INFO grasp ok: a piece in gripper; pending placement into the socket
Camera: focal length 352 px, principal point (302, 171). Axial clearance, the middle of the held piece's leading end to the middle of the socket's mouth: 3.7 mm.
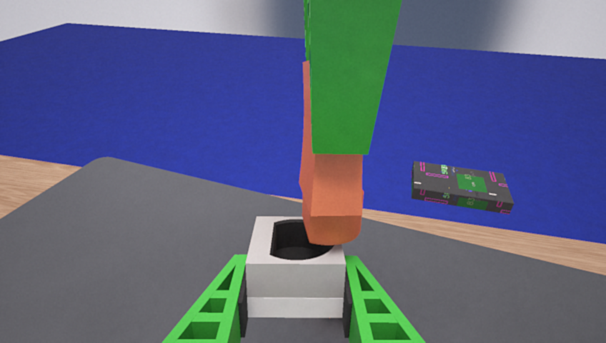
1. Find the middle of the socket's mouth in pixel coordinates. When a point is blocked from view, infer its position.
(296, 237)
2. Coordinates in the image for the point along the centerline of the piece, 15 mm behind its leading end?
(326, 193)
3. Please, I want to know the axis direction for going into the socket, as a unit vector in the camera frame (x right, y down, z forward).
[-0.02, 0.94, 0.35]
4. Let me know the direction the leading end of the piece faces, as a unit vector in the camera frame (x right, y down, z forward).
[-0.03, 0.97, 0.26]
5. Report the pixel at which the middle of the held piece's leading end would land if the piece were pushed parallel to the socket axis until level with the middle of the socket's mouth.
(324, 237)
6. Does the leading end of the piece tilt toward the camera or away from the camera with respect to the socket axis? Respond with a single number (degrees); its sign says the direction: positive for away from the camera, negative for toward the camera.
-5
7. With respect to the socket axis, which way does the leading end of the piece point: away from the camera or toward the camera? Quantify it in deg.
Toward, 5 degrees
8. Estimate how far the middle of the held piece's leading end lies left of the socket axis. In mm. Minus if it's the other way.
-11
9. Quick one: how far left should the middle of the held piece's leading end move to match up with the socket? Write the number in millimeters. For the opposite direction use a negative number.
11
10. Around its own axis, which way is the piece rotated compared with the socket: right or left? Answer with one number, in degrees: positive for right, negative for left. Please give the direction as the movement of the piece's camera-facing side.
6
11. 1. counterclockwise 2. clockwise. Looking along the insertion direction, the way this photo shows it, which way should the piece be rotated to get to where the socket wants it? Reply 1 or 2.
2
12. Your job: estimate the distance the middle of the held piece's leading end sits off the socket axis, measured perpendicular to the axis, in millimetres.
11 mm
